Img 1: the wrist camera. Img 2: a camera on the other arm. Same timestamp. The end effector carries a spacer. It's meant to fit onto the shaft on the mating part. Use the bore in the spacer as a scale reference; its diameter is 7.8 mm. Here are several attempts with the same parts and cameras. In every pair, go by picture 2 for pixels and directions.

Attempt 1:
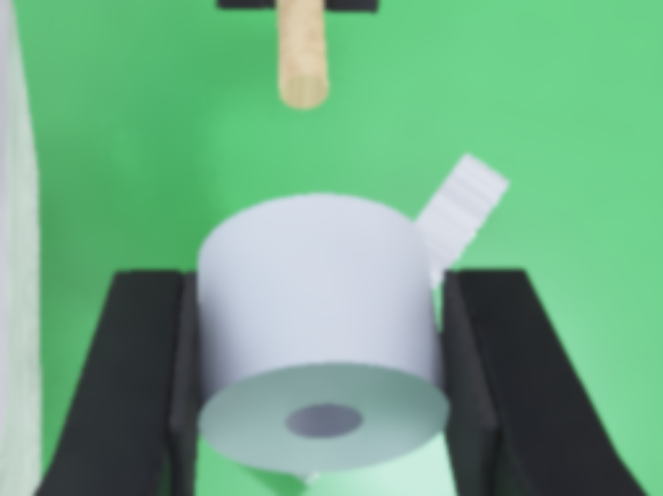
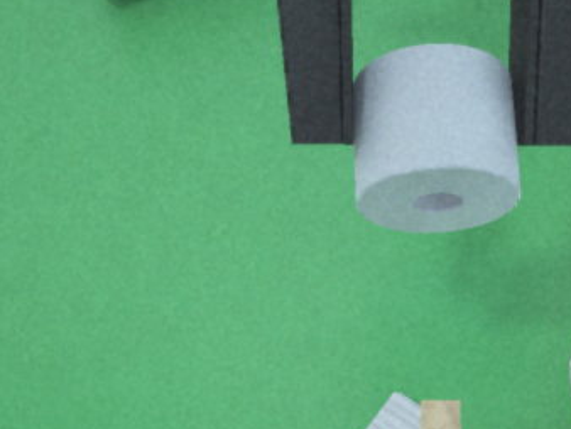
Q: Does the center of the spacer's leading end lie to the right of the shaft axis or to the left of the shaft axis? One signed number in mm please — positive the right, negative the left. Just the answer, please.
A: 0.2
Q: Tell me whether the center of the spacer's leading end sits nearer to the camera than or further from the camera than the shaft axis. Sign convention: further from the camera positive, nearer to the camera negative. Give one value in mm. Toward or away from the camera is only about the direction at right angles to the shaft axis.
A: -3.0
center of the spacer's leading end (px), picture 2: [438, 203]
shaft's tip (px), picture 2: [440, 400]
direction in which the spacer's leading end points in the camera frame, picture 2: [0.05, 0.98, -0.20]

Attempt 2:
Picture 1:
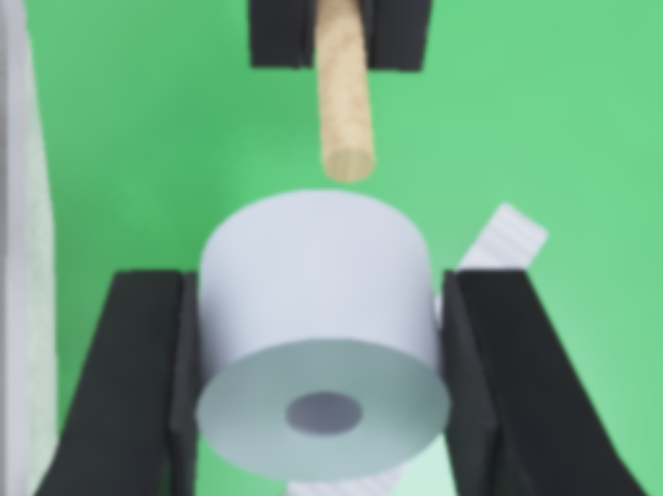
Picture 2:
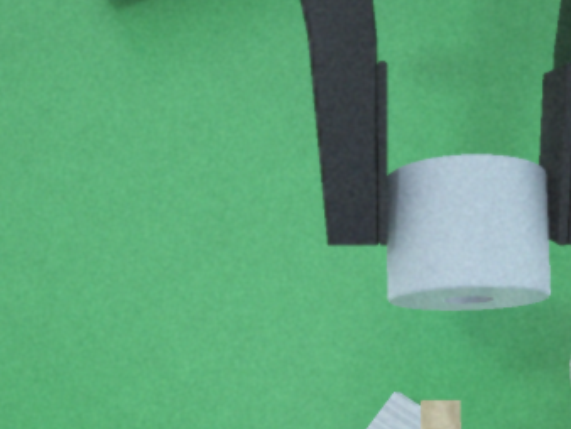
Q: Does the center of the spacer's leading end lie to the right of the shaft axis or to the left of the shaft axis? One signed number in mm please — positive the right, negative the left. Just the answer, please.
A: 4.6
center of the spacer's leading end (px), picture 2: [468, 300]
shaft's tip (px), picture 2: [440, 400]
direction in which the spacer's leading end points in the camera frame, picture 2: [0.03, 1.00, -0.05]

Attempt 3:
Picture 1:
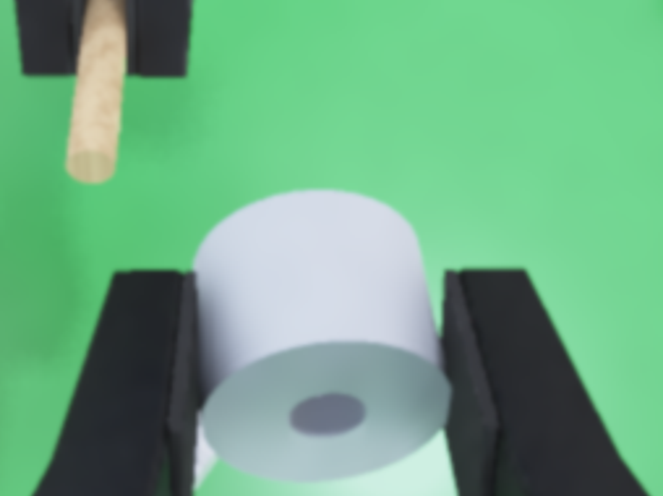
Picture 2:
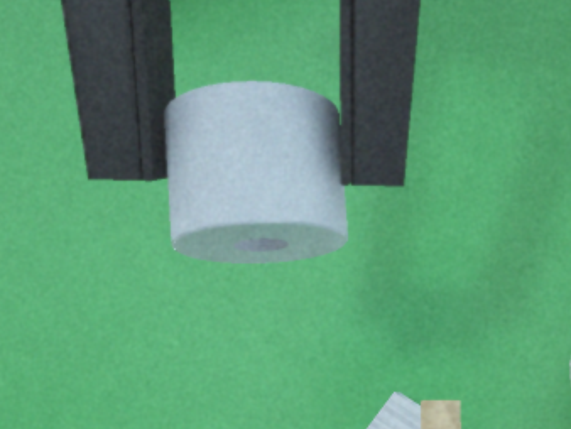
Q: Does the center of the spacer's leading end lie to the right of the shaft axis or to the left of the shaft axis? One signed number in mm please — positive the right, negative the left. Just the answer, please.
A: -26.0
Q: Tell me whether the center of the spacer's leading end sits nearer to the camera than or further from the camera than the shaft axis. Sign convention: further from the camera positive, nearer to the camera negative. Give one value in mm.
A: -6.9
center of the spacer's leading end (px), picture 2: [261, 245]
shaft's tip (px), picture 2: [440, 400]
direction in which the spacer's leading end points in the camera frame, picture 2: [0.08, 0.99, -0.07]

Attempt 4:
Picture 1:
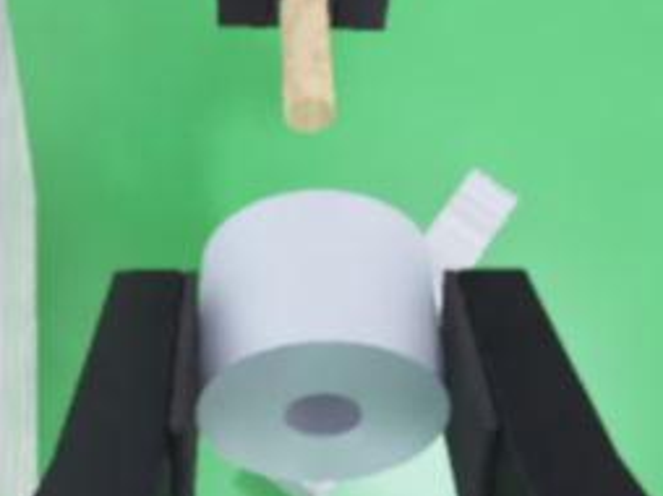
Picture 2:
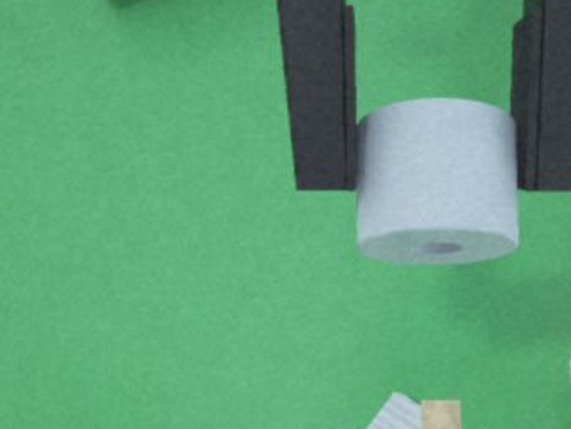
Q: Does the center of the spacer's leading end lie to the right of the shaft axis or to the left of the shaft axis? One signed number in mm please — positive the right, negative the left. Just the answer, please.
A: 0.0
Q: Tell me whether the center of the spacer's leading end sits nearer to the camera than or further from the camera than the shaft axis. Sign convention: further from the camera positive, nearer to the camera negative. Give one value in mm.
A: 0.0
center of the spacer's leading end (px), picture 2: [437, 248]
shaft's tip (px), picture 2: [440, 400]
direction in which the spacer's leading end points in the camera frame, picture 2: [0.02, 1.00, -0.07]

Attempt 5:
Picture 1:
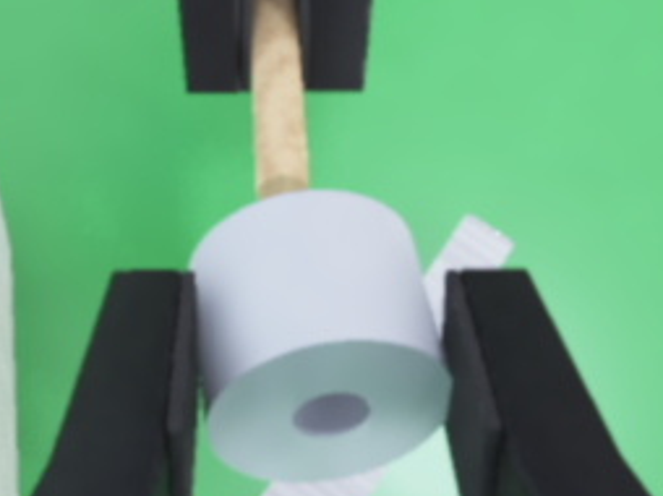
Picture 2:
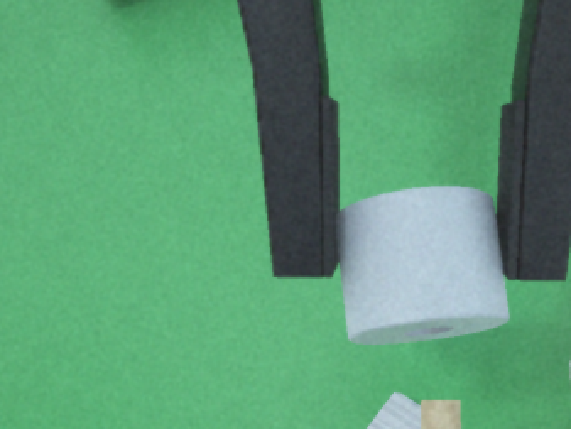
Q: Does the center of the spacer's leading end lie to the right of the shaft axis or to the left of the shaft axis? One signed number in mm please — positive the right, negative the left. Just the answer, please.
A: -1.5
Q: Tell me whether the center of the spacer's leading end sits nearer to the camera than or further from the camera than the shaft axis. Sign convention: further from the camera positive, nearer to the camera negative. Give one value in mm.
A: -0.1
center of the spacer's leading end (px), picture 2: [429, 331]
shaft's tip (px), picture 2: [440, 400]
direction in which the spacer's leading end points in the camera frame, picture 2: [0.12, 0.99, -0.07]
